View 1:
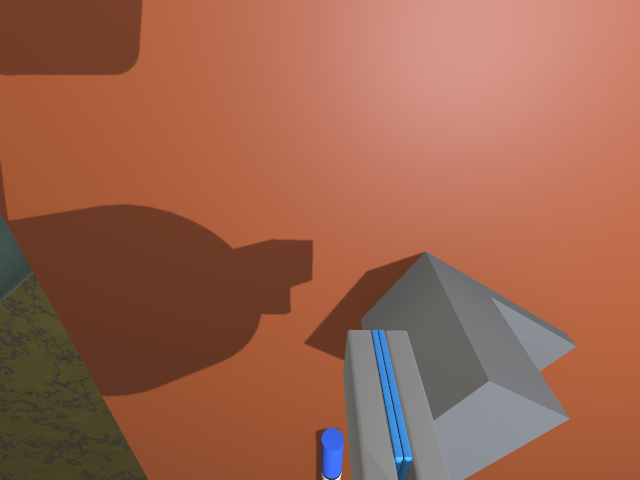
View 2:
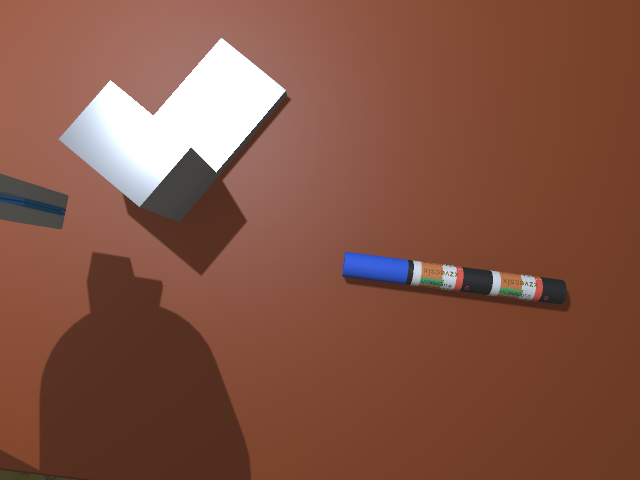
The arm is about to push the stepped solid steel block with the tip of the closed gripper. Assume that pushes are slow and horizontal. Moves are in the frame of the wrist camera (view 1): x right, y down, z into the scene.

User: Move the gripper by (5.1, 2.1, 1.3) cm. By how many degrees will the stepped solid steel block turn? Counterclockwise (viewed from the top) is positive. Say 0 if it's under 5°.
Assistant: -23

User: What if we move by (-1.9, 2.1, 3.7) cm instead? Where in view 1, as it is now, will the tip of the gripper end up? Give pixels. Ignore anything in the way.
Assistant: (316, 374)

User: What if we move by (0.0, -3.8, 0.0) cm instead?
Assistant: (373, 238)
